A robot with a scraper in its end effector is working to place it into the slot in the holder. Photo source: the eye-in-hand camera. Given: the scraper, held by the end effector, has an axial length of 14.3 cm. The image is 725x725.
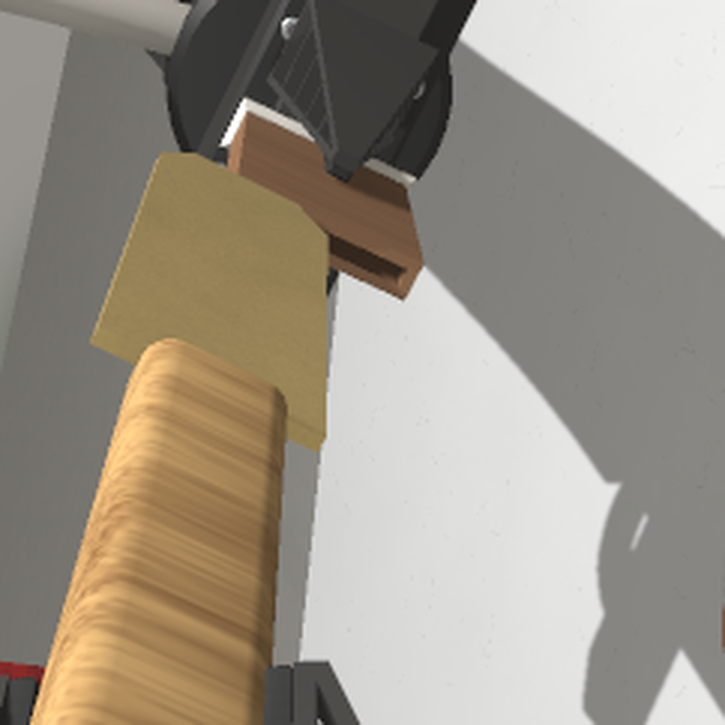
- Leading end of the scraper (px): (244, 181)
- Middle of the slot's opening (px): (321, 239)
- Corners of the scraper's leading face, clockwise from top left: (195, 153), (296, 203), (293, 209), (192, 158)
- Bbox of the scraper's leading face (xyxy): [192, 153, 296, 209]
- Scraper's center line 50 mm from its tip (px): (220, 322)
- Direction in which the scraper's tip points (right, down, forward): [0.00, -0.23, 0.97]
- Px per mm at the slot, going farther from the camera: 6.1
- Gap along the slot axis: 0.0013 m
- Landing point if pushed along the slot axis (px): (245, 178)
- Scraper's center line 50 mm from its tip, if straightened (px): (228, 305)

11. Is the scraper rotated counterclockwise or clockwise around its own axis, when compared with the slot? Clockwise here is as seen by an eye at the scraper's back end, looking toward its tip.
Clockwise

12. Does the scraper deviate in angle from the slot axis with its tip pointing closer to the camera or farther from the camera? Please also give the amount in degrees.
Closer, 2.6 deg

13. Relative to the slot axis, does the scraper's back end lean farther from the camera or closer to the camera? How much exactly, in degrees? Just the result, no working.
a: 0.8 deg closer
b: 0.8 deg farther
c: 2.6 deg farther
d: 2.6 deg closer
c

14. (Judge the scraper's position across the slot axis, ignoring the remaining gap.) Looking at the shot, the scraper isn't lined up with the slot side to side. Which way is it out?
Left

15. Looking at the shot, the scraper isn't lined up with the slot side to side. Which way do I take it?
Right

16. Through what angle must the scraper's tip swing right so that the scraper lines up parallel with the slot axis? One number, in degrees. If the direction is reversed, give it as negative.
-1.0

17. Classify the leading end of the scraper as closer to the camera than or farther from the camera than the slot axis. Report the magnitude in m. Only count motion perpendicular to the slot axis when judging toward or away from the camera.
Closer, 0.0093 m

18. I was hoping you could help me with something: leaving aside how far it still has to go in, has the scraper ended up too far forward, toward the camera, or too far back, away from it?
forward
